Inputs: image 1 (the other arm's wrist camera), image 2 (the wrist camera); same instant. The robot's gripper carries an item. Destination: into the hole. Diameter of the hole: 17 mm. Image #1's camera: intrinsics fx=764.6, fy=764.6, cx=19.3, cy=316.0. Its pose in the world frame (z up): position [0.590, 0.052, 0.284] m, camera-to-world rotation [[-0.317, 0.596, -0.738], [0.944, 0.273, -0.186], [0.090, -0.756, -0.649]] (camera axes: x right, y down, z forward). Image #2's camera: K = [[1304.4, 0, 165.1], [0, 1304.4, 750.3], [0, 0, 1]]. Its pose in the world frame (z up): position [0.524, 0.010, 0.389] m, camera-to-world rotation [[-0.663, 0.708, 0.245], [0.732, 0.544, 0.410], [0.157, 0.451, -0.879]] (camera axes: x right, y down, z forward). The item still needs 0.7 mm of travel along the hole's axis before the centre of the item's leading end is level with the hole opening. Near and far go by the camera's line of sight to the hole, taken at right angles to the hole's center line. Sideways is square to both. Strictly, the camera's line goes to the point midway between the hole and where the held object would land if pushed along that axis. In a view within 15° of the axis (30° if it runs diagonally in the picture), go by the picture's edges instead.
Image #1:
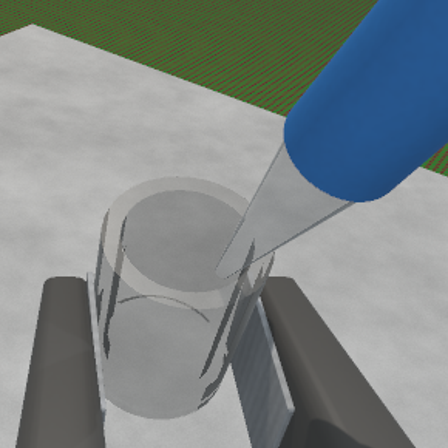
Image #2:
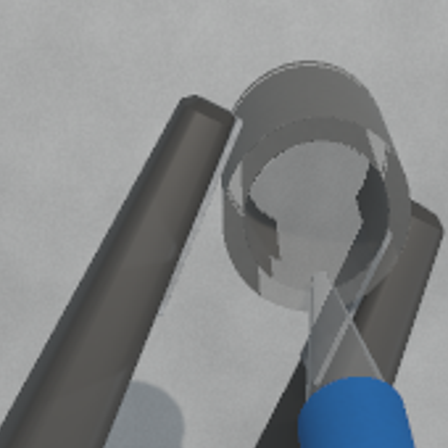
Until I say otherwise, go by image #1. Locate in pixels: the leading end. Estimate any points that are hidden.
(222, 271)
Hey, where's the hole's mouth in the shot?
(187, 238)
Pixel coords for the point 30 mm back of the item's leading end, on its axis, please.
(367, 121)
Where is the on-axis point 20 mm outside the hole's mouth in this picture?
(221, 116)
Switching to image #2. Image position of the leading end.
(320, 278)
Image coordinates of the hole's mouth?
(316, 218)
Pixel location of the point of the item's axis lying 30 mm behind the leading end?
(356, 444)
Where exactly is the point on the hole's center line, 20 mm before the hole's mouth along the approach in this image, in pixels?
(327, 278)
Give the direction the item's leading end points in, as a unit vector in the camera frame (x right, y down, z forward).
[-0.06, -0.80, 0.59]
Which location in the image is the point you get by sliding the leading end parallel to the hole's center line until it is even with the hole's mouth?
(319, 276)
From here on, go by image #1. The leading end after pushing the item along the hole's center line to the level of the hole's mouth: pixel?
(221, 274)
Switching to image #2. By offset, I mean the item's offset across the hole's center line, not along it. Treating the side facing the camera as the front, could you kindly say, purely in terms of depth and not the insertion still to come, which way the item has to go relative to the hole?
Toward the front
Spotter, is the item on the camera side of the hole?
No
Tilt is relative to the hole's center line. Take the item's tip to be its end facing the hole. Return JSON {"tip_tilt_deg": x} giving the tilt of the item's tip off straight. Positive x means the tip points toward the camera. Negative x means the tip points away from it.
{"tip_tilt_deg": 15}
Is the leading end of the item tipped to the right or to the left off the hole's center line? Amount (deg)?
Left, 1°
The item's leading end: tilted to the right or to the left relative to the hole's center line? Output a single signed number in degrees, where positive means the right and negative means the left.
-1
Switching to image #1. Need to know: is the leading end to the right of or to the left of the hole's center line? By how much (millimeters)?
Right, 5.3 mm
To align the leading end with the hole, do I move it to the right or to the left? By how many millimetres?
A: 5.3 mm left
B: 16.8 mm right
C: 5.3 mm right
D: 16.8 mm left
A
